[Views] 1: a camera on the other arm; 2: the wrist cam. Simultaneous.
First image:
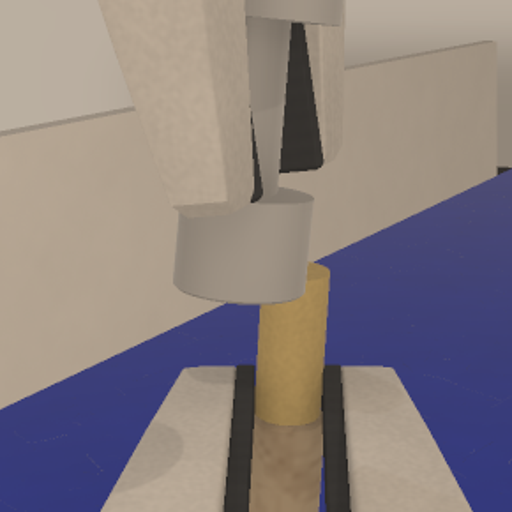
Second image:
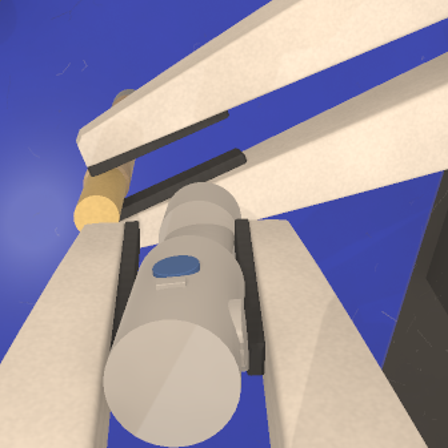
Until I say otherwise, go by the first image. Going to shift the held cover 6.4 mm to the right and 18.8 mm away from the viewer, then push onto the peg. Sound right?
Not yet. Swing the held cover's rear end 2° to the left and 5° toward the viewer, pivoting on its leading end. Then make that move, and guide it straight on.
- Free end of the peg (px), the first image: [296, 270]
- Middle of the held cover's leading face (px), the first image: [239, 288]
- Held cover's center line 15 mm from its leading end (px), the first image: [252, 148]
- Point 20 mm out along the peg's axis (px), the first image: [306, 111]
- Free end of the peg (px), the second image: [96, 217]
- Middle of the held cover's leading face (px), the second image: [203, 218]
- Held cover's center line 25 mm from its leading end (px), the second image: [192, 276]
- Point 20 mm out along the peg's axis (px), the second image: [83, 261]
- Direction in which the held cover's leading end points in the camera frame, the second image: [0.03, -0.15, 0.99]
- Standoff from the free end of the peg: 3.5 mm
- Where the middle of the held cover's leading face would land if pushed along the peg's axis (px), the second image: [202, 211]
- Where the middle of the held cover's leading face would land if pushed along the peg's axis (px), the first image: [237, 319]
